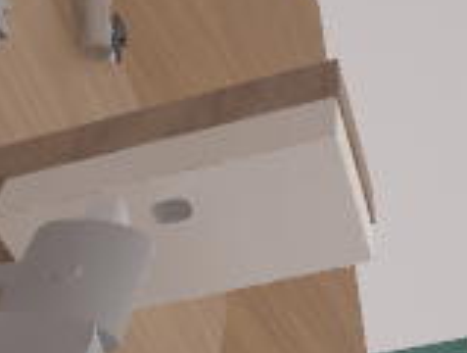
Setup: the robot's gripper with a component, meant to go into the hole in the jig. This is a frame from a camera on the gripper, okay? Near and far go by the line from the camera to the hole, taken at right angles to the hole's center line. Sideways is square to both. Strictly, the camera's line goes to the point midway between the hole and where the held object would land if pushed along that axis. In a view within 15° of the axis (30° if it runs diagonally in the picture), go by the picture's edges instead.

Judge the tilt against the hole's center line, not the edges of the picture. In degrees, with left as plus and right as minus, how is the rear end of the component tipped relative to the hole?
+4.3°

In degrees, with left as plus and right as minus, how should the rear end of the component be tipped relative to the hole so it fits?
-4.3°

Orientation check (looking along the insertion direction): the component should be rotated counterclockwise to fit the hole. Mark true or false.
True

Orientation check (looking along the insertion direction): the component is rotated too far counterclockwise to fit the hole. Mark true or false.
False

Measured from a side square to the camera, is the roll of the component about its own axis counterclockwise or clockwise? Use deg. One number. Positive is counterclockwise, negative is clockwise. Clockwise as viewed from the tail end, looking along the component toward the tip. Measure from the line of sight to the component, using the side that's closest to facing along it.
29.2

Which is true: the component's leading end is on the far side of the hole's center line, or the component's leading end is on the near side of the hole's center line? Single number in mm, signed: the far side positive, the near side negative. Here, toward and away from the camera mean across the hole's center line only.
-7

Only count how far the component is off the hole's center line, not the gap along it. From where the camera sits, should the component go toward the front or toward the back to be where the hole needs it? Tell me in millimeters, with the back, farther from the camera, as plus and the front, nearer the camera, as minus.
+7 mm

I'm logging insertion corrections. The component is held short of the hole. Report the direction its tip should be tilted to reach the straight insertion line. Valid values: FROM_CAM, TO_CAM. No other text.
FROM_CAM

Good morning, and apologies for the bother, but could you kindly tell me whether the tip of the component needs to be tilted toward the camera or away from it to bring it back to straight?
Away

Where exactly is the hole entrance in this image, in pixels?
(171, 211)

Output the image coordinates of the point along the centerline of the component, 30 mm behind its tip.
(55, 327)

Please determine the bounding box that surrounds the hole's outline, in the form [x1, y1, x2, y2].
[150, 198, 192, 224]

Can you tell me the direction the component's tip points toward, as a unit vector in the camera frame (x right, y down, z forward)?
[0.11, -0.73, 0.67]

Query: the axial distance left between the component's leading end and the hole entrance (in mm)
12 mm

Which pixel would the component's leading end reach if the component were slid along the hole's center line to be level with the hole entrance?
(125, 164)
